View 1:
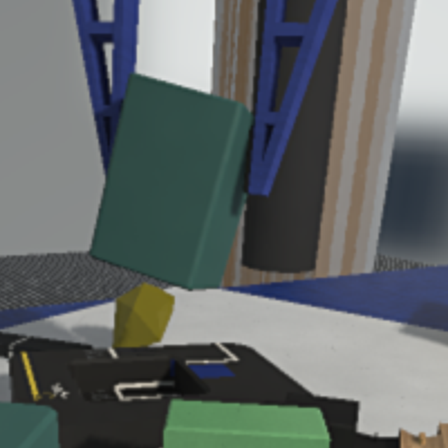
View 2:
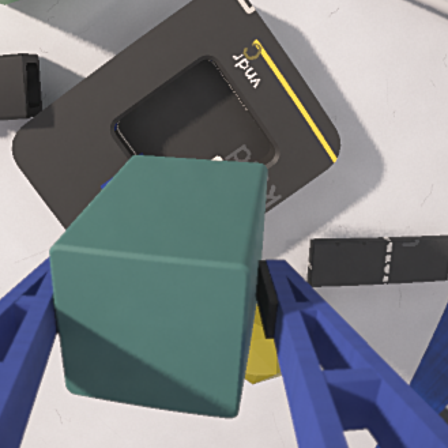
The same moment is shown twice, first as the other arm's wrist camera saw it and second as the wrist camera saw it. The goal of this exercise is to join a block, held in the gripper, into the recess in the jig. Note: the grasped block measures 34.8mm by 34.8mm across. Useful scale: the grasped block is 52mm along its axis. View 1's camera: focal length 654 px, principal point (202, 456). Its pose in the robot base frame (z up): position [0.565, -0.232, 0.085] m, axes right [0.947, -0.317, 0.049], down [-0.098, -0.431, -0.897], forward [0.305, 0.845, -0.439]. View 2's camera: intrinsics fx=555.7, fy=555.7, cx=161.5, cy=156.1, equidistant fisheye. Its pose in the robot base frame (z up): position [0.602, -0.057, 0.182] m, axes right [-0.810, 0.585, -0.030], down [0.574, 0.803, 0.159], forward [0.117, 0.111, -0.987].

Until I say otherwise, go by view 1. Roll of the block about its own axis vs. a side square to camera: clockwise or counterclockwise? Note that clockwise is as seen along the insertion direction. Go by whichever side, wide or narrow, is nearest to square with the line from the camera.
Clockwise
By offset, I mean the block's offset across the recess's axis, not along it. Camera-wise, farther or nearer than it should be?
Farther
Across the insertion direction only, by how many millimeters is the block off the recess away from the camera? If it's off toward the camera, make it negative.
+15.8 mm
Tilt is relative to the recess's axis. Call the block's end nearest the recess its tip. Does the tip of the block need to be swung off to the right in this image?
Yes.
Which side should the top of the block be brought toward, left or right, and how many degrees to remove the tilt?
Left, 14.0°
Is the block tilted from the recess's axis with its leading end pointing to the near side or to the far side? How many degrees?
4.3 degrees to the near side
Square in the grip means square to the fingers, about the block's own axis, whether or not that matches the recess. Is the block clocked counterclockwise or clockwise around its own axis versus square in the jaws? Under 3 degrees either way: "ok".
ok
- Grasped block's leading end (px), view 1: (157, 273)
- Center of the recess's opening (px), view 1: (135, 376)
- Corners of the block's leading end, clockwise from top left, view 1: (89, 256), (131, 259), (218, 288), (188, 290)
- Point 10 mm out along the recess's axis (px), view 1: (136, 345)
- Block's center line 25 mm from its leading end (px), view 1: (178, 193)
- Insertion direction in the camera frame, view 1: [-0.05, 0.90, 0.44]
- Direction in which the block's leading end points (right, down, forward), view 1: [-0.28, 0.90, 0.34]
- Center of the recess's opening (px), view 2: (195, 141)
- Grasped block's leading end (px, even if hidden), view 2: (196, 222)
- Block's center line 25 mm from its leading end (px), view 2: (177, 269)
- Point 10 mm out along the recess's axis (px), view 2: (196, 145)
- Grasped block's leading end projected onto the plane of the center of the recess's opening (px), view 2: (193, 196)
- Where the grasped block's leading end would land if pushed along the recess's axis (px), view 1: (155, 361)
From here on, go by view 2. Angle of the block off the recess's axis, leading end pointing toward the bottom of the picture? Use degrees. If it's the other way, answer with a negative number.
-9.0
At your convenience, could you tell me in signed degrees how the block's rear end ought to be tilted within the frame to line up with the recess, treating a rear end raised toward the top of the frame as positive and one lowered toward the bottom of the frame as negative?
+9.0°
